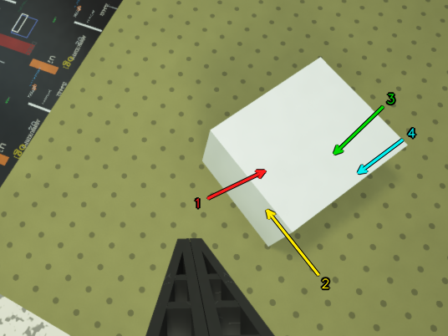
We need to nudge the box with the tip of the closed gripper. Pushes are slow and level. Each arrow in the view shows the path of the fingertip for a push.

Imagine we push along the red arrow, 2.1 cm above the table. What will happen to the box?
It slides along with almost no turn.

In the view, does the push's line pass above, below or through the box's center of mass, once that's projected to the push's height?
Through it

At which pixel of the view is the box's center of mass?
[293, 153]

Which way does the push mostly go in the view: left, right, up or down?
right

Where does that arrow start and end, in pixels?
From [208, 198] to [264, 171]
